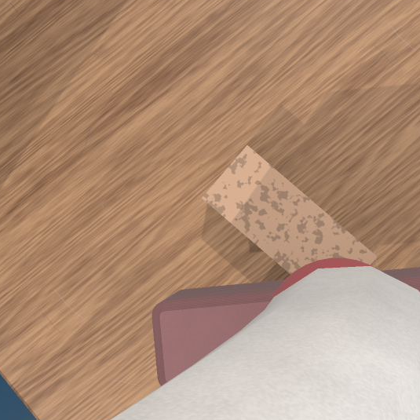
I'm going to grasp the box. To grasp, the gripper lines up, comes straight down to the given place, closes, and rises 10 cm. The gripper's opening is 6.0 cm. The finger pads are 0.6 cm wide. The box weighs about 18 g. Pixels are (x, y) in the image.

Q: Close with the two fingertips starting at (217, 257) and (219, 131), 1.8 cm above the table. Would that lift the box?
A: No.
